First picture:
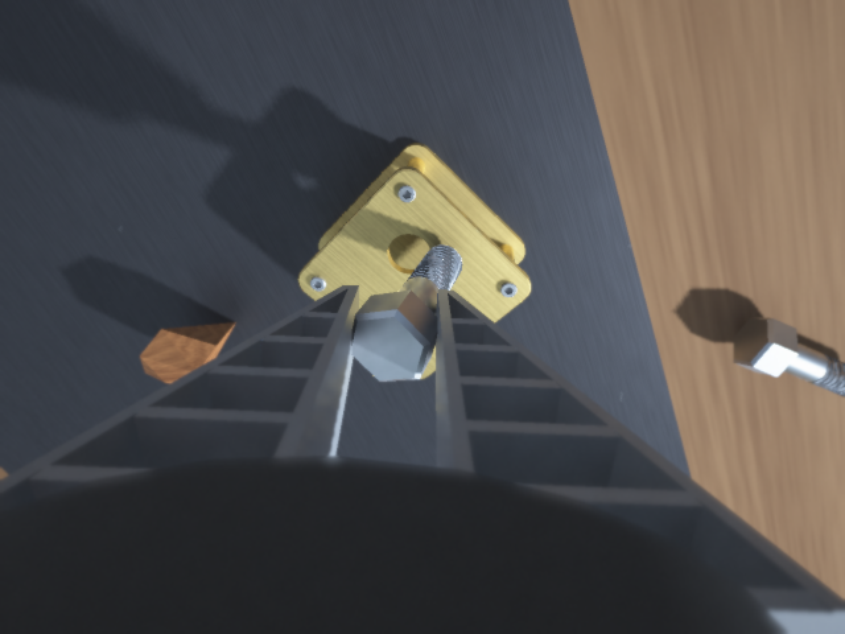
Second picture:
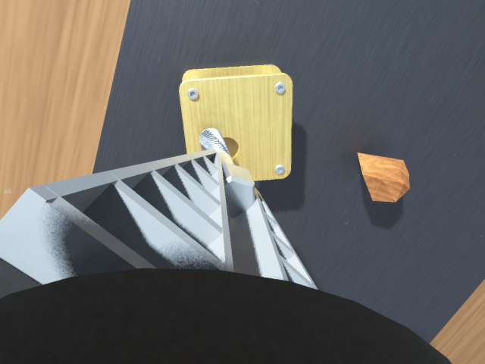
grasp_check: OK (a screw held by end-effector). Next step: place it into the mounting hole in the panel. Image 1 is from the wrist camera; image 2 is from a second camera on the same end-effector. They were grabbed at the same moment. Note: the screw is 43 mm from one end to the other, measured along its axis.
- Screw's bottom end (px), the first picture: (444, 261)
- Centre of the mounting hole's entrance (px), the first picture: (409, 254)
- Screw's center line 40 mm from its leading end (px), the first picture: (391, 341)
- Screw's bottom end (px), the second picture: (210, 138)
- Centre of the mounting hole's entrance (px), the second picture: (226, 149)
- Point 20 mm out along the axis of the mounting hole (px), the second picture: (229, 168)
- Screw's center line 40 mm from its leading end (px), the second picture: (230, 194)
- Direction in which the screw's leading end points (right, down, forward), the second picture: [-0.24, -0.57, 0.79]
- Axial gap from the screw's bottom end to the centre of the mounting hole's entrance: 0.33 cm
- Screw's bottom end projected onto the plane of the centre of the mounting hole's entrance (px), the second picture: (210, 135)
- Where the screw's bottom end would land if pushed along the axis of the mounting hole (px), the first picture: (445, 256)

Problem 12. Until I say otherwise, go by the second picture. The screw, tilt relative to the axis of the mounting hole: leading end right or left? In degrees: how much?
Left, 7°

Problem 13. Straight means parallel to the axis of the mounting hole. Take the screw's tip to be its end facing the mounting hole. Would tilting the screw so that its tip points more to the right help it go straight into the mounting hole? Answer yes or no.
yes

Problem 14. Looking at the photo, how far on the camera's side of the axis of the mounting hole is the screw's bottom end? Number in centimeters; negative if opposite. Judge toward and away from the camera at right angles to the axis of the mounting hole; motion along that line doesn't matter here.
0.71

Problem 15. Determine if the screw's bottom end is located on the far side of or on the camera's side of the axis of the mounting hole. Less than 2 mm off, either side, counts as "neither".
Camera's side

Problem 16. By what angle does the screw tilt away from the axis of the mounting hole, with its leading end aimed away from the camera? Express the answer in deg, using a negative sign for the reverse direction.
-10

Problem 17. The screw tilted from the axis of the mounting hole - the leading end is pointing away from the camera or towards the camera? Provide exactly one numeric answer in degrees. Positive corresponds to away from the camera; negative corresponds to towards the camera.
-10
